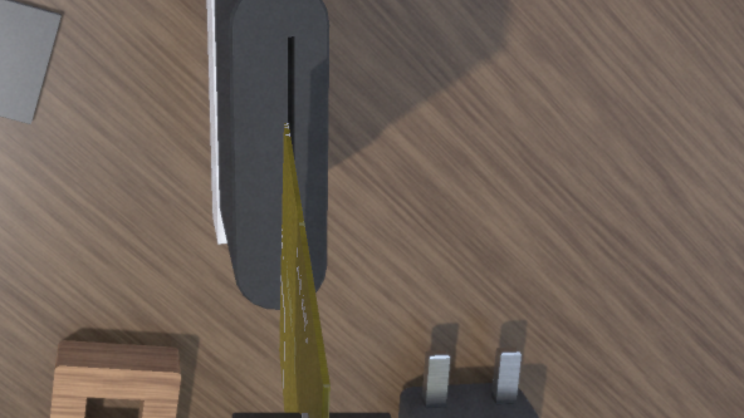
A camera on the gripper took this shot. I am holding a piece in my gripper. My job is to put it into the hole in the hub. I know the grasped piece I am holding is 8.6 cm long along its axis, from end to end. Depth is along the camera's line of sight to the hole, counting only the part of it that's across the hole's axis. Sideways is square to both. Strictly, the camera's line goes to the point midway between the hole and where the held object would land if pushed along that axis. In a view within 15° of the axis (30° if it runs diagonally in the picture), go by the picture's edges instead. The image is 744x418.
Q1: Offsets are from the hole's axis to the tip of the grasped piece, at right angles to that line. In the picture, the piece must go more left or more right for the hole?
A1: More right

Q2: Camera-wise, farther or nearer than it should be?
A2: Farther

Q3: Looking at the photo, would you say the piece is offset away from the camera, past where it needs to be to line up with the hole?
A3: Yes

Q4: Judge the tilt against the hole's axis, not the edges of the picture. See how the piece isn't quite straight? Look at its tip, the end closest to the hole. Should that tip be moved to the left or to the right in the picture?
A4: Left

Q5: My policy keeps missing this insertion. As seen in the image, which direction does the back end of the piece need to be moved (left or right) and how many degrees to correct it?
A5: Right, 6 degrees
